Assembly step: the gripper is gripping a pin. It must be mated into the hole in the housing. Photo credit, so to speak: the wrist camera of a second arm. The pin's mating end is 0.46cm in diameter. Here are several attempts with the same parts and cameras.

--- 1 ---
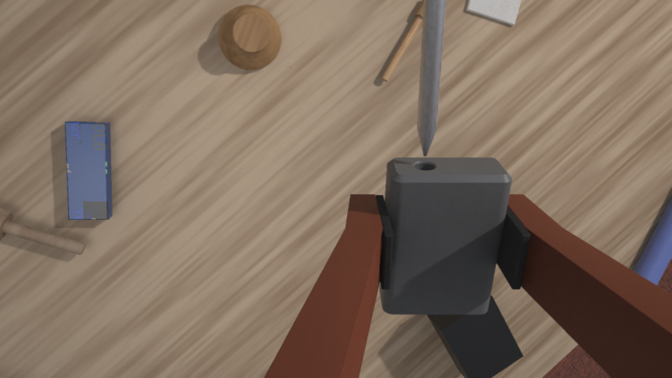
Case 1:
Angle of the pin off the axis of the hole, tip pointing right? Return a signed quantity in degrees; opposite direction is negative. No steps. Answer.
2

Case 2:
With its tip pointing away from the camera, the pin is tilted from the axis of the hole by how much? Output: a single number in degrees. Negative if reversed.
2
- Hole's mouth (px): (424, 165)

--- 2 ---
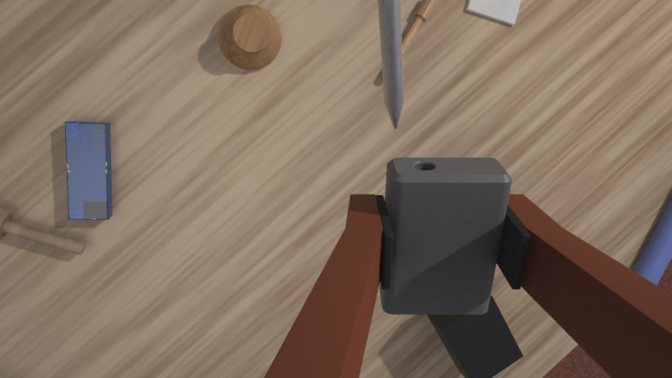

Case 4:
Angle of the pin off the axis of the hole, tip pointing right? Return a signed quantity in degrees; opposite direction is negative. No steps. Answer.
6

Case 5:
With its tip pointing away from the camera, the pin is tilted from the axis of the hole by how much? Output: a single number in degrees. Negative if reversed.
7
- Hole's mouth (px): (424, 165)

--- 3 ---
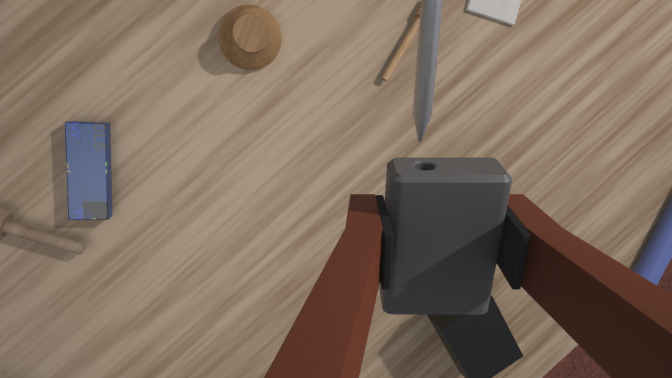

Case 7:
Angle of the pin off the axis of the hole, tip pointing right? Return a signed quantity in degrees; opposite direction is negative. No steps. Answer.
0

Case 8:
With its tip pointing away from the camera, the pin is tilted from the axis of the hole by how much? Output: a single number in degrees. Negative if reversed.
0
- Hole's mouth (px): (424, 165)

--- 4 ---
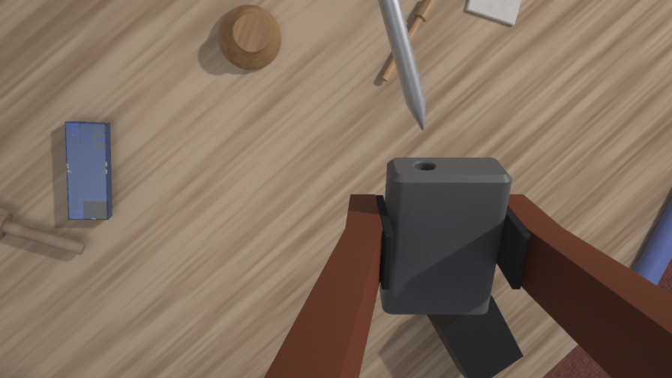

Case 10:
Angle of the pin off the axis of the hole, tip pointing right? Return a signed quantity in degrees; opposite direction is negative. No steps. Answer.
19

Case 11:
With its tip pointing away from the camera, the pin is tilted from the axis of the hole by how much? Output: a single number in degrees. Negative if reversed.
-6
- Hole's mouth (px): (424, 165)

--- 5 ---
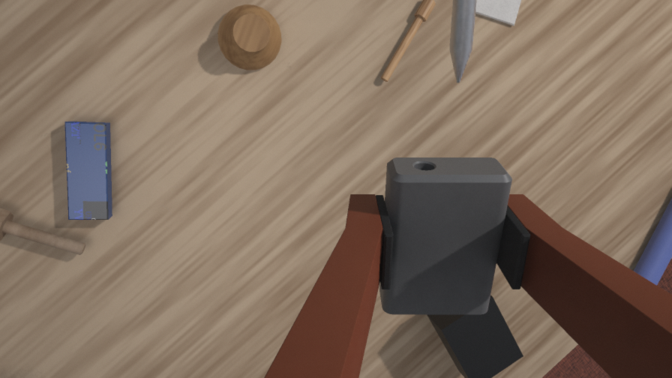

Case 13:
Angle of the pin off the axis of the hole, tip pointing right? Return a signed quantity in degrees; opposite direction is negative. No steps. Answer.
2

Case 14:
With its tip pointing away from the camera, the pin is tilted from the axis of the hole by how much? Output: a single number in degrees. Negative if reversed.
-3
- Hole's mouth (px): (424, 165)

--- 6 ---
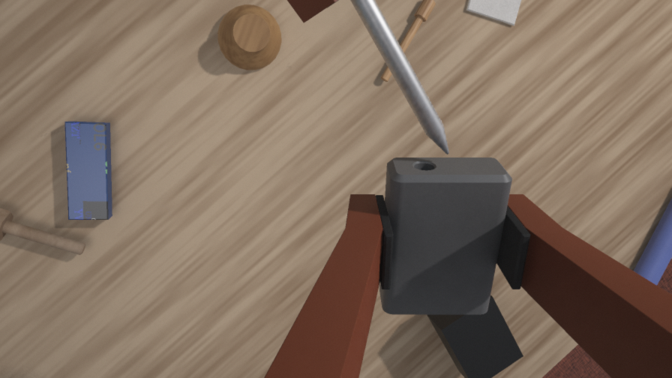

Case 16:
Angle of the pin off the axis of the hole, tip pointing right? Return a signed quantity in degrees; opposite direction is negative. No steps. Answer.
32
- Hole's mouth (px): (424, 165)

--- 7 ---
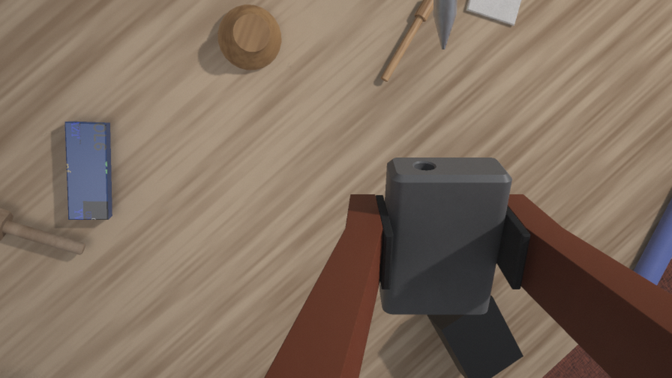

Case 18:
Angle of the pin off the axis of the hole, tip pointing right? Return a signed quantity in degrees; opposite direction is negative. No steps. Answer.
3

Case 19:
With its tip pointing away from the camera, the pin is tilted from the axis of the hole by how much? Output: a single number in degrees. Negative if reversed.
4
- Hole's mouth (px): (424, 165)

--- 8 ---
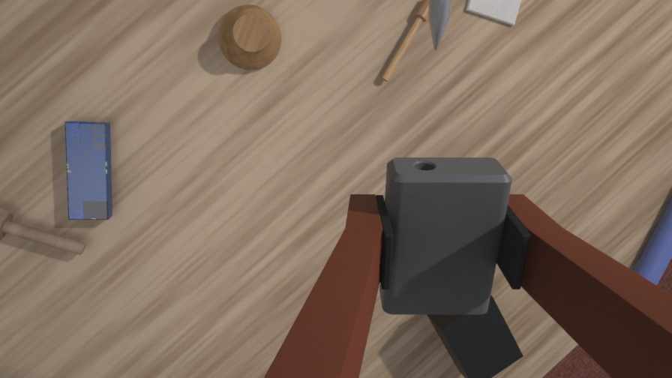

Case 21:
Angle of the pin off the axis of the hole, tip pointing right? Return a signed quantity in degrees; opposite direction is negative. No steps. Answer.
0

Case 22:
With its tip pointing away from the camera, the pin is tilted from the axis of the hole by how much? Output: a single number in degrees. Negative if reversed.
0
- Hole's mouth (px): (424, 165)
